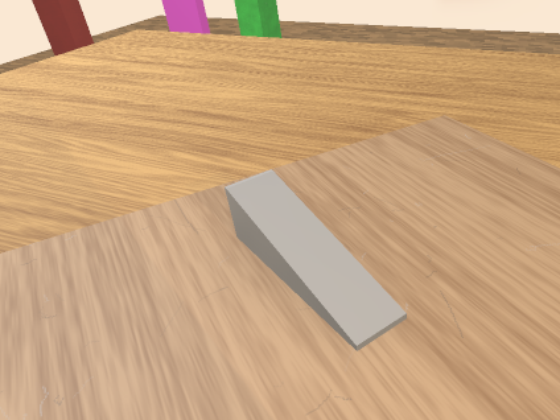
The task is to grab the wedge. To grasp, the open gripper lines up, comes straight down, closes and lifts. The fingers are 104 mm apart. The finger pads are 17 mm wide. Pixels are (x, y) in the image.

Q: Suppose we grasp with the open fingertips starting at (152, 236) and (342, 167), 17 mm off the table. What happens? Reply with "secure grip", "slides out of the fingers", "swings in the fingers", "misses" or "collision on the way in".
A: secure grip
